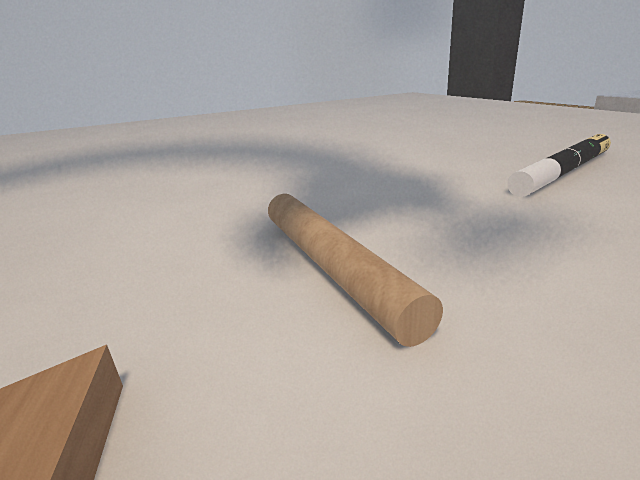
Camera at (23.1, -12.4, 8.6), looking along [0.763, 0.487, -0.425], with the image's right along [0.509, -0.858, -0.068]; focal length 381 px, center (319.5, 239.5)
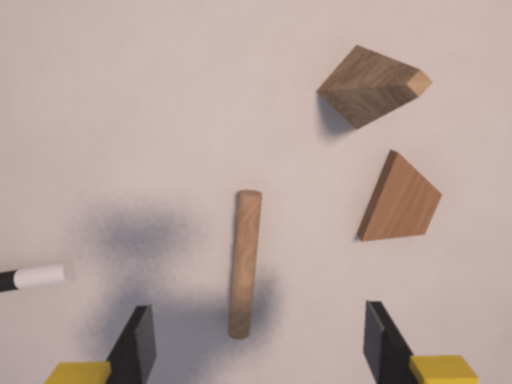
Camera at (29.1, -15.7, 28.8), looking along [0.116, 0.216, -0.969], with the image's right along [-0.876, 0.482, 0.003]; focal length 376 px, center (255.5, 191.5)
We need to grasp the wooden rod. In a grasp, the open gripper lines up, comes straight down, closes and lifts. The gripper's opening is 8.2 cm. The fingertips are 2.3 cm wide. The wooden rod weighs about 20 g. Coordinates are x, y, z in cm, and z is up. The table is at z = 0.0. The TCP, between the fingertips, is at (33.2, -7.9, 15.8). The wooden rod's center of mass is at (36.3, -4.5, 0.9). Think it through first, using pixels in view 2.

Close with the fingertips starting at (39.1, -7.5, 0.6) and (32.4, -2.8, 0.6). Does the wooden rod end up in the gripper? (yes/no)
Open fingertips: (195, 250) and (296, 259)
Their height above the table: 0.6 cm
Way in: clear.
The fingers overlap it by 1.3 cm from their tips.
Width at the pads: 1.8 cm
Once gripped, the pads press on it head-on.
Weight: about 20 g
Center of mass: (244, 266), 0.8 cm horizontally from the middle of where it's gripped
The pads can hold that.
Answer: yes
